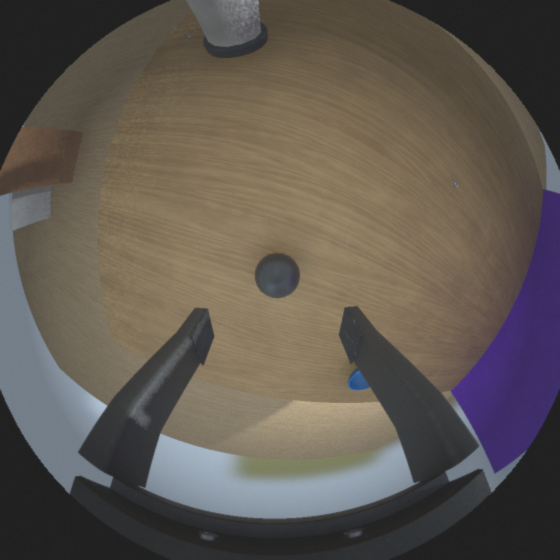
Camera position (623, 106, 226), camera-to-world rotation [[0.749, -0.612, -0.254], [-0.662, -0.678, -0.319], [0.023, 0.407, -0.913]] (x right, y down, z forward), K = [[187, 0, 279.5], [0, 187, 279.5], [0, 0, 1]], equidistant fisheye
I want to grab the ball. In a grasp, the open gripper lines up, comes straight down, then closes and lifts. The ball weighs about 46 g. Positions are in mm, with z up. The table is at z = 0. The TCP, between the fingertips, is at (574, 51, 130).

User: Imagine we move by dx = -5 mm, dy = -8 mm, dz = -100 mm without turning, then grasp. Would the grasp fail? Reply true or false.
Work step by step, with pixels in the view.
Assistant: Open fingertips: (240, 276) and (315, 276)
Their height above the table: 30 mm
Way in: clear.
The fingers overlap it by 23 mm from their tips.
Width at the pads: 51 mm
Once gripped, the pads press on it about 10° from head-on.
Weight: about 46 g
Center of mass: (277, 275), 1 mm horizontally from the middle of where it's gripped
The pads can hold that.
Answer: false
